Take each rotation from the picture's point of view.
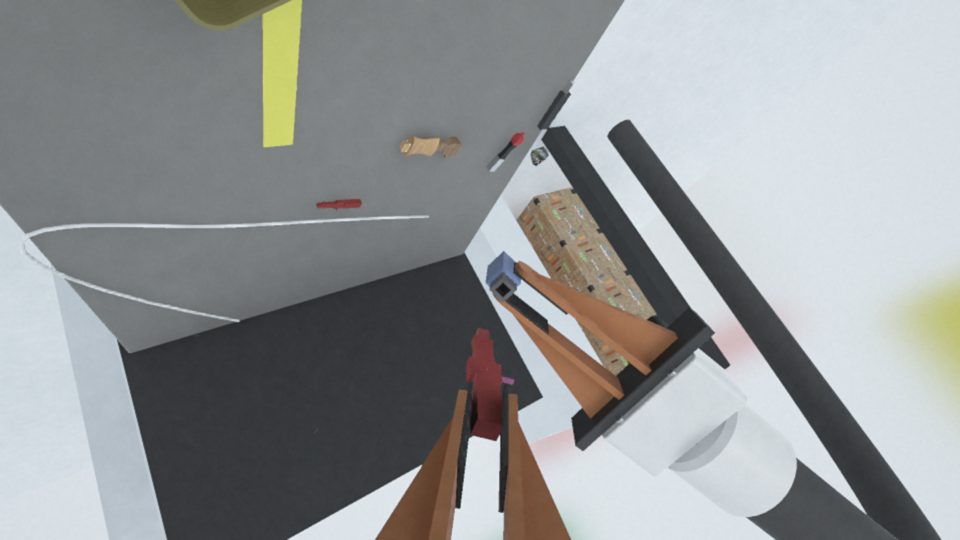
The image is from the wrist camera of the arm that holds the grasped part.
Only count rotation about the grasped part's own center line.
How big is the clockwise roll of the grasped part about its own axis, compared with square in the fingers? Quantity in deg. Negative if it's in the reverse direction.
+17
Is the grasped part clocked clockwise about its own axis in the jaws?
Yes
